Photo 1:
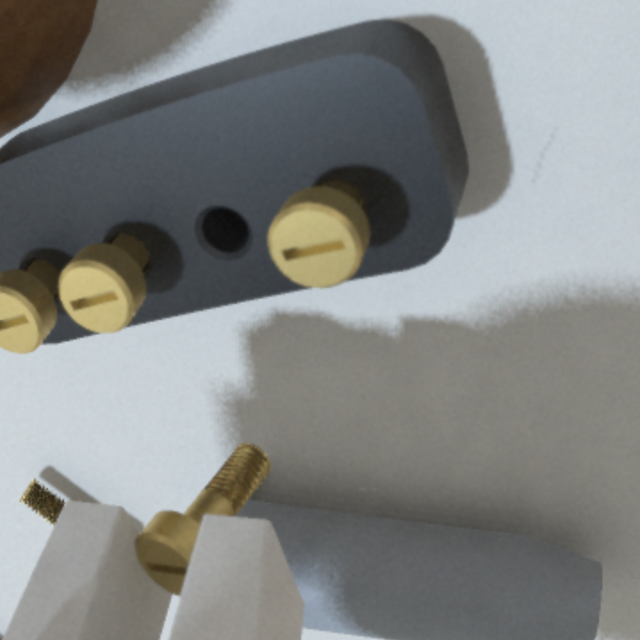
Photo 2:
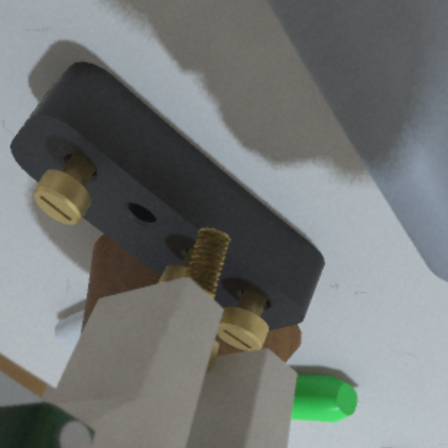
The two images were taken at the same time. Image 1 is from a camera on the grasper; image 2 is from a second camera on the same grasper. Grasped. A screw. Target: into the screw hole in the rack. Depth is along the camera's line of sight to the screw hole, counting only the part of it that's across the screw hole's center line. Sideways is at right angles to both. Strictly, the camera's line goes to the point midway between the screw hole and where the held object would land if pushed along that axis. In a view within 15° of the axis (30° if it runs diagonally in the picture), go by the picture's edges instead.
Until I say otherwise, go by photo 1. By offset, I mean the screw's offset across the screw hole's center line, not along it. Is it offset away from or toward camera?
Away

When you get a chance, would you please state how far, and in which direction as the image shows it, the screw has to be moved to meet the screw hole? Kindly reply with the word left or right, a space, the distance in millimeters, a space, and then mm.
left 18.2 mm
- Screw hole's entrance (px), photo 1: (223, 233)
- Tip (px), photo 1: (254, 458)
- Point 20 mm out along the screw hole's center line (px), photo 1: (165, 321)
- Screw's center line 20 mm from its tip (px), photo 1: (179, 554)
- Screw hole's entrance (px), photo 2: (140, 215)
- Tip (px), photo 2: (214, 234)
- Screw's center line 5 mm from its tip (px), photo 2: (206, 261)
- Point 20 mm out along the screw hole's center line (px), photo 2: (97, 296)
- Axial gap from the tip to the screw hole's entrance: 9.5 mm
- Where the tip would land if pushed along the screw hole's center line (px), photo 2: (236, 191)
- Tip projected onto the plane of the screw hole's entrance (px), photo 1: (272, 414)
